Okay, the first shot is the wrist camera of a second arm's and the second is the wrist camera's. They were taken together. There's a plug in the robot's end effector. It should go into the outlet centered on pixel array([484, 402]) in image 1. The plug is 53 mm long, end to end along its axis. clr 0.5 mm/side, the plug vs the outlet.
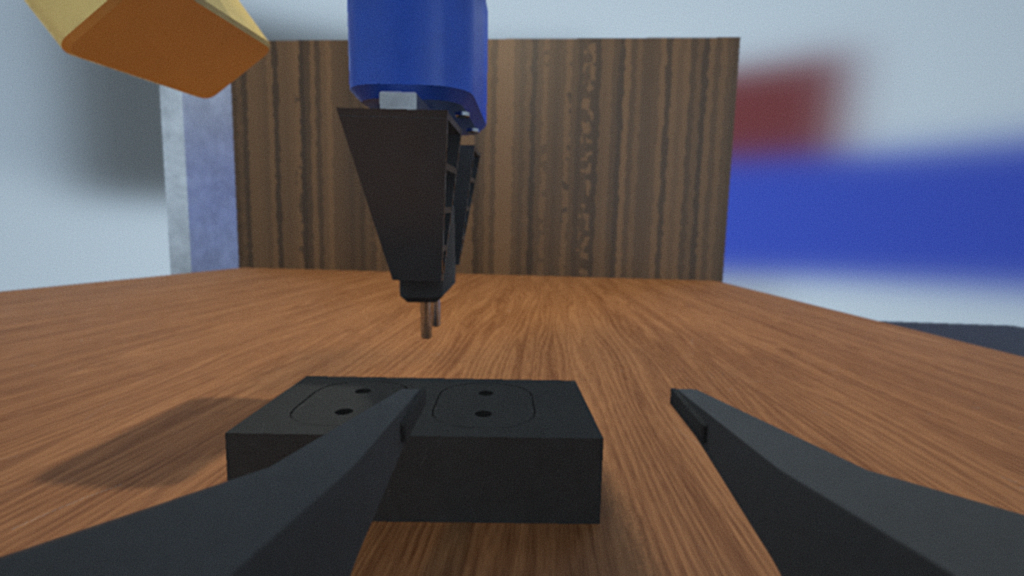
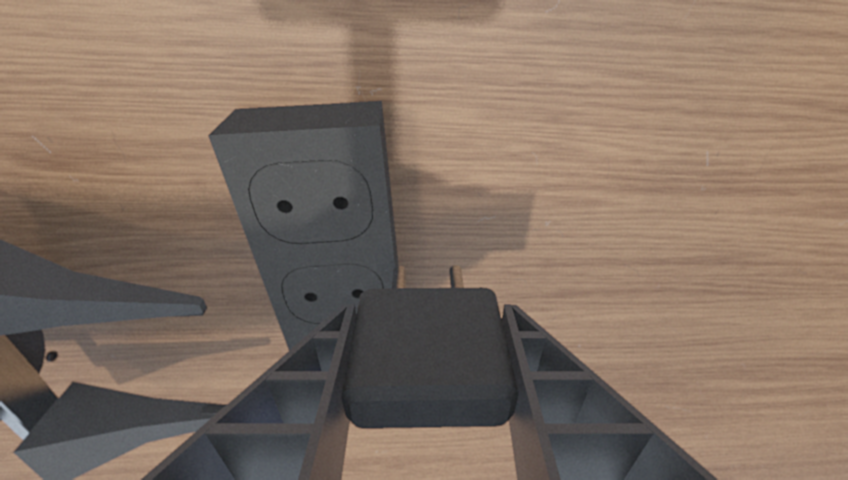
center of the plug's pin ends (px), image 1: (431, 331)
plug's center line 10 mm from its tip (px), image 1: (430, 307)
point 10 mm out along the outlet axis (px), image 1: (485, 373)
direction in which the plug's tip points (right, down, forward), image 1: [0.00, 0.99, 0.16]
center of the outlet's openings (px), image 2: (334, 295)
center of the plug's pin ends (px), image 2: (427, 269)
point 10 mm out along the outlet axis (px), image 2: (331, 313)
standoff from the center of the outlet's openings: 15.6 mm
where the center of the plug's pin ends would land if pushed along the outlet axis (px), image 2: (424, 242)
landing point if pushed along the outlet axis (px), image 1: (431, 369)
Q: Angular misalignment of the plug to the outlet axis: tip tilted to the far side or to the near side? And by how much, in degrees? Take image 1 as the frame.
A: 3° to the far side
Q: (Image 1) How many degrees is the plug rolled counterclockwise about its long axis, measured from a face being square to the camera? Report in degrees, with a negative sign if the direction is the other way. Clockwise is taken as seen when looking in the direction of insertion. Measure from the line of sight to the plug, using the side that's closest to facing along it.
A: -11
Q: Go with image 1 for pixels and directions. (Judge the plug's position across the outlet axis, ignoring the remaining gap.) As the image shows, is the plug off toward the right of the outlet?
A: No
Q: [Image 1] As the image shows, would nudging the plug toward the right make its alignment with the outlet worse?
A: No
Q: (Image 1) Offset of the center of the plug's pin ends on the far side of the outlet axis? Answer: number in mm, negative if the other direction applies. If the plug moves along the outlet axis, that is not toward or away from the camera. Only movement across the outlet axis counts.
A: 40.0
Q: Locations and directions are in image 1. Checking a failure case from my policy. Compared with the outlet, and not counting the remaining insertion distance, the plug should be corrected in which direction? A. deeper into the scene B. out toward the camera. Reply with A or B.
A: B
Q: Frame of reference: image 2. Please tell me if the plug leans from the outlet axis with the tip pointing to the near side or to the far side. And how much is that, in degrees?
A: 1° to the far side
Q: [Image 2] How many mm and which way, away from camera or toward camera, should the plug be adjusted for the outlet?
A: 29.1 mm away from the camera.
